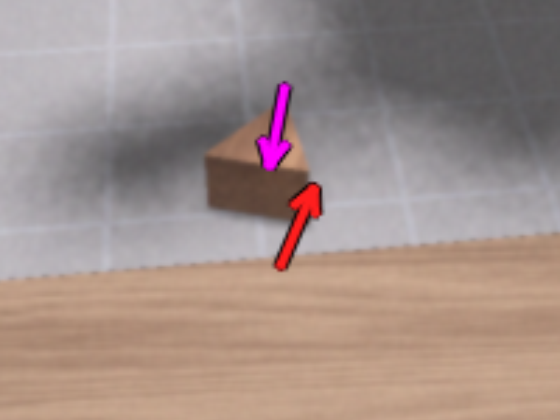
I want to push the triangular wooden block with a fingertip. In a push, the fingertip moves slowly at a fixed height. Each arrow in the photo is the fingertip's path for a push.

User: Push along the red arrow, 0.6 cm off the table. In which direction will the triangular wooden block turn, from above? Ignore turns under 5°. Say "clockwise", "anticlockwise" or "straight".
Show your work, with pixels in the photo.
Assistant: The push goes from (280, 265) to (313, 188).
In the photo, it goes mostly up.
The center of mass is at (267, 167). Projected to the push's height, it's at (267, 179).
The push's line passes right of the center of mass.
Pushing up, right of the center of mass, turns it counterclockwise.
Answer: anticlockwise
